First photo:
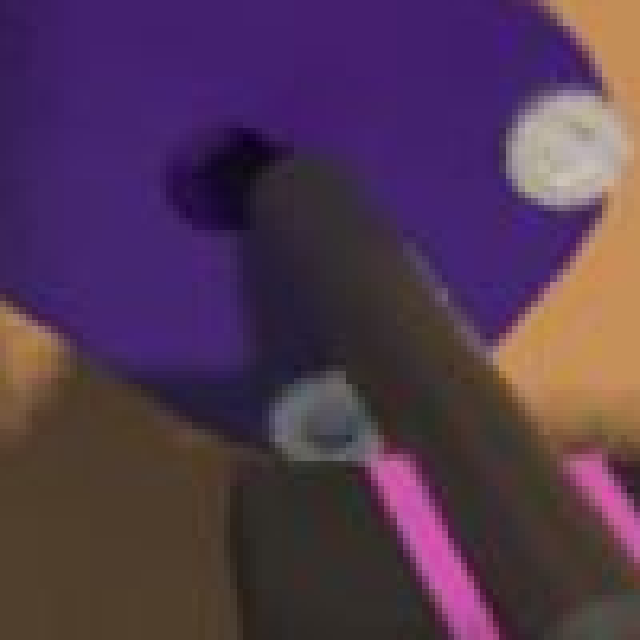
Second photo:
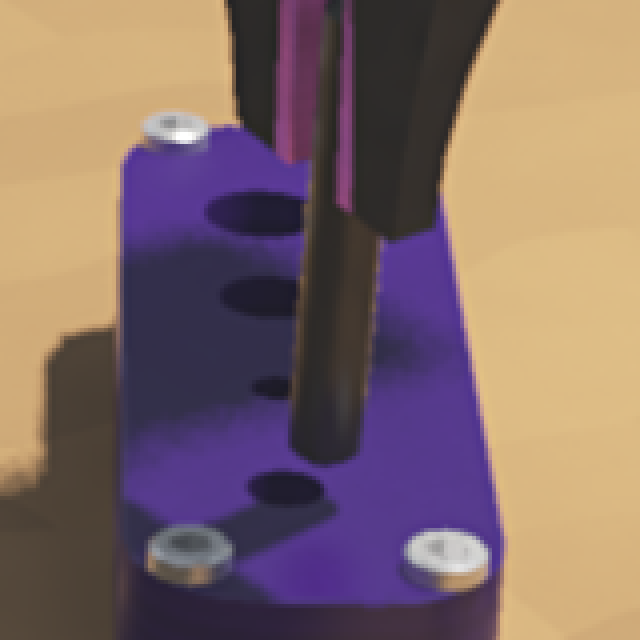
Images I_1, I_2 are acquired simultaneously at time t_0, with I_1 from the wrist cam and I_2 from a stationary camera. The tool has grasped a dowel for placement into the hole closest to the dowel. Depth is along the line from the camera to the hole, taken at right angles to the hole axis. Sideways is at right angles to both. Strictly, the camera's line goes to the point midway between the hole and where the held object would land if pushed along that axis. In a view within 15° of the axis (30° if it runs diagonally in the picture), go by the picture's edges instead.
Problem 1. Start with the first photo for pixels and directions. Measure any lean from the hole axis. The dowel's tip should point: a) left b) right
b

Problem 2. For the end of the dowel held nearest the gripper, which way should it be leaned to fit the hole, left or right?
left

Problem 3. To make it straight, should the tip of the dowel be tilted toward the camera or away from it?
The tip should be tilted 8° away from the camera.

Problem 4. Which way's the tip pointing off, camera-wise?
Toward the camera.

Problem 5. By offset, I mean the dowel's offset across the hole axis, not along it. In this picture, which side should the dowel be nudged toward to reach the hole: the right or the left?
It should be nudged toward the left.

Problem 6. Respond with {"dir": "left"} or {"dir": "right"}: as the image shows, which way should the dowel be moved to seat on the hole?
{"dir": "left"}

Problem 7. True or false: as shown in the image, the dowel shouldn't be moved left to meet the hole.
False
